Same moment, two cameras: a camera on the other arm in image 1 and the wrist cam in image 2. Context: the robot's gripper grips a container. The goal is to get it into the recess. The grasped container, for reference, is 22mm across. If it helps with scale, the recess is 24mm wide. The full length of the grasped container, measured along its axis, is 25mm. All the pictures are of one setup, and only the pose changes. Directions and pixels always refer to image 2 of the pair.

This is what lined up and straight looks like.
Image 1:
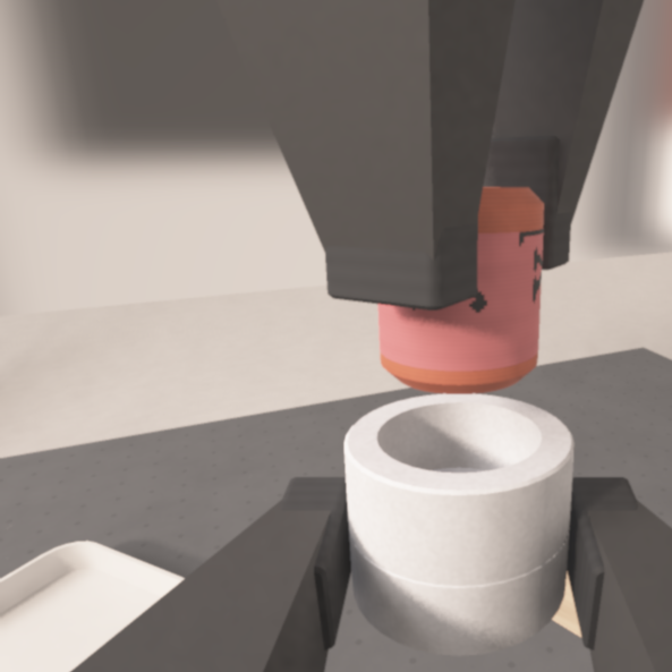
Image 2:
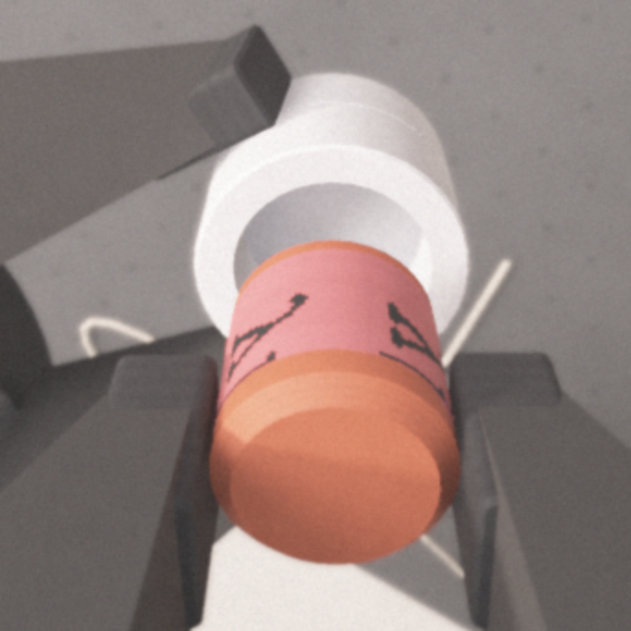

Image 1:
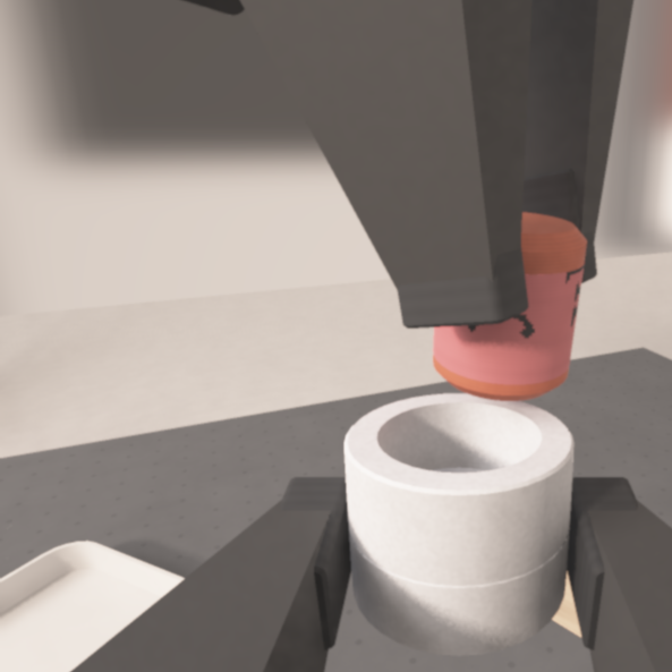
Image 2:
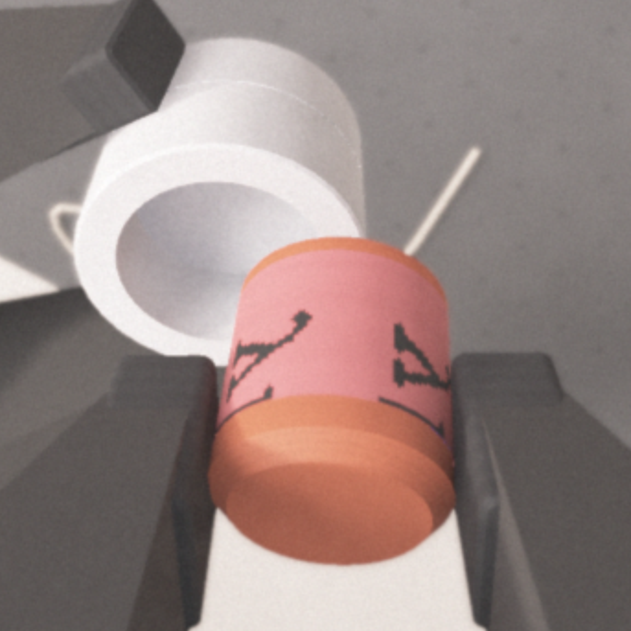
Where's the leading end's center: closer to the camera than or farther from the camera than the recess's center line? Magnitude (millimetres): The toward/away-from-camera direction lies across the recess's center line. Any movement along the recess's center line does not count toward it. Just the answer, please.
1.2 mm closer

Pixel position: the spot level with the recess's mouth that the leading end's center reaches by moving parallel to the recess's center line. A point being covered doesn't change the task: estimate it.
(343, 264)

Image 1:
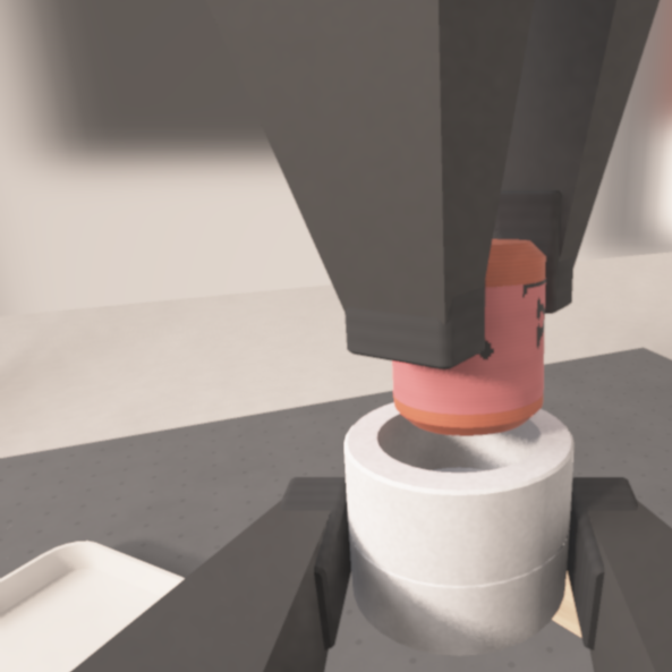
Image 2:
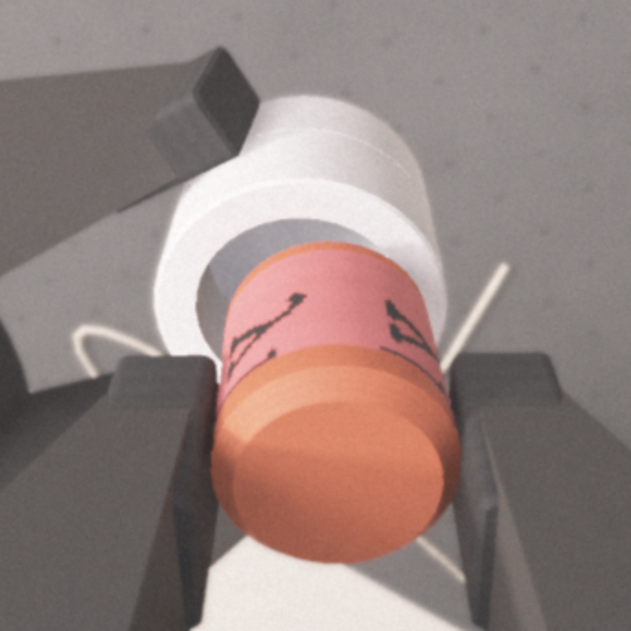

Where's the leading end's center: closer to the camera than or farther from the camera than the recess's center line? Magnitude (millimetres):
0.1 mm closer

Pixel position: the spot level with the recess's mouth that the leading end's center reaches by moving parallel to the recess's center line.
(327, 309)
